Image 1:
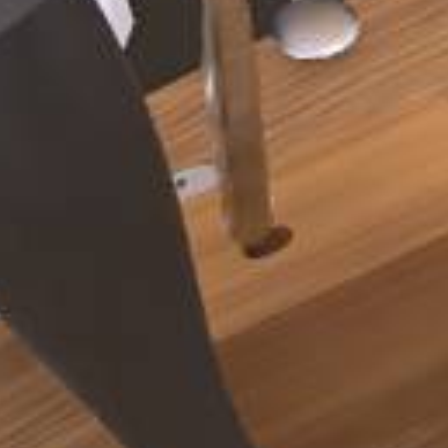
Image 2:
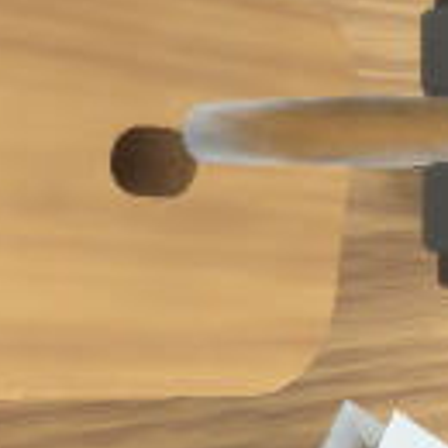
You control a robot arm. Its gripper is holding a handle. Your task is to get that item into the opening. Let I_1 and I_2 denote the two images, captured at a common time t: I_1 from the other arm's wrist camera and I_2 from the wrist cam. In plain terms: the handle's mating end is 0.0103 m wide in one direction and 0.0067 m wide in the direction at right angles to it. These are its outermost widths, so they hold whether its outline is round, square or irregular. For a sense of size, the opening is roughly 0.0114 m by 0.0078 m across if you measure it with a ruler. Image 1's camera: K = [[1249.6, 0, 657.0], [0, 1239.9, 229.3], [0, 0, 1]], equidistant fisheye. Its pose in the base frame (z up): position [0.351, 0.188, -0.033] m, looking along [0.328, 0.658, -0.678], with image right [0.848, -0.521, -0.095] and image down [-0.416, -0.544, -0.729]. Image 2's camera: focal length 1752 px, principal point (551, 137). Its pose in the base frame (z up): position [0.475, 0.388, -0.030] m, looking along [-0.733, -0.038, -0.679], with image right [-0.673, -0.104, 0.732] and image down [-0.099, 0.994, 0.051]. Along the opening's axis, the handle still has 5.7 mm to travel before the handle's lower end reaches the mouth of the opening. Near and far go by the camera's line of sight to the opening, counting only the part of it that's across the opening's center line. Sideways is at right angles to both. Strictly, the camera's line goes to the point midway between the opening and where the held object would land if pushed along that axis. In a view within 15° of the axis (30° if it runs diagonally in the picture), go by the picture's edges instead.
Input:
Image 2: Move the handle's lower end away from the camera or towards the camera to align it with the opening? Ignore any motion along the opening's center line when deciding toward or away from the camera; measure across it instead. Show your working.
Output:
Image 2: leading end at (211, 132), opening at (154, 162)
Image 1: leading end at (251, 238), opening at (267, 242)
Let g be the gap along the axis, d the offset away from image 2's camera, and s the offset downward in image 2
s ≈ -3.8 mm
In image 2 it looks 5.7 mm out along the axis: 0.57 g + 0.82 d + 0.01 s = 5.7
In image 1 it looks 1.9 mm out along the axis: 0.78 g - 0.05 d + 0.62 s = 1.9
Solving: g = 5.7 mm, d = 3.1 mm
So: Towards

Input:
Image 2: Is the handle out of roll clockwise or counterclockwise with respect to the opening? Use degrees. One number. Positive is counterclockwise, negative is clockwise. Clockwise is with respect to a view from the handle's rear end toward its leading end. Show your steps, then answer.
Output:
Across its leading end, its midline runs from (211, 114) to (211, 150)
Matched to the opening, that would run from (213, 114) to (209, 150)
So it's rolled about 7° counterclockwise
So: 7

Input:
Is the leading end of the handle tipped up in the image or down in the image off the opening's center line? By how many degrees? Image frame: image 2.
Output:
Down, 2 degrees

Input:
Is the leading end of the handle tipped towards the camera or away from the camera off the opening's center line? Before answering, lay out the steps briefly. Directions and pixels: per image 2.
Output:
If it were straight, the handle would be seen about 36° from end-on
It's seen about 25° from end-on
Its rear end leans 36 - 25 = 11° towards the camera, so its leading end points away from the camera
So: Away
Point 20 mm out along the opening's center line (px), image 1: (237, 167)
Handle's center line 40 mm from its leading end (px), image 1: (230, 64)
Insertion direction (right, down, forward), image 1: [0.10, 0.73, 0.68]
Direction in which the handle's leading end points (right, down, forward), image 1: [-0.10, 0.78, 0.62]
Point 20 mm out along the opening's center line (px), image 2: (267, 173)
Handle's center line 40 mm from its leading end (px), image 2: (398, 130)
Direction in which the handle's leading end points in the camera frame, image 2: [-0.58, 0.00, 0.81]
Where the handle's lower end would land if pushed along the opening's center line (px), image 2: (180, 130)
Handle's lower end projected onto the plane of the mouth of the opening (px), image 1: (259, 259)
